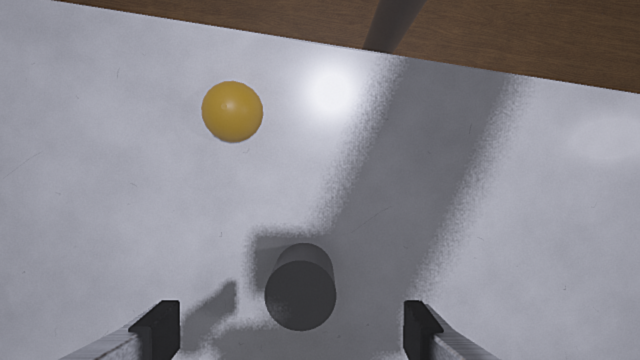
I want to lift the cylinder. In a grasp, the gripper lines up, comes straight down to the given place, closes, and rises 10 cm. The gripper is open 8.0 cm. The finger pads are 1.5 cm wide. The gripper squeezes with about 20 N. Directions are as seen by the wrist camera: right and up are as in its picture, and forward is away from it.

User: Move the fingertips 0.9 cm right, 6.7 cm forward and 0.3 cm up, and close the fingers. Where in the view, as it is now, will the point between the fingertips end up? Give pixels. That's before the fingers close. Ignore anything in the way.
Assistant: (318, 265)

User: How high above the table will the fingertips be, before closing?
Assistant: 3.5 cm

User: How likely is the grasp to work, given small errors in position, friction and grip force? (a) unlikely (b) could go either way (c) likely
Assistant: b
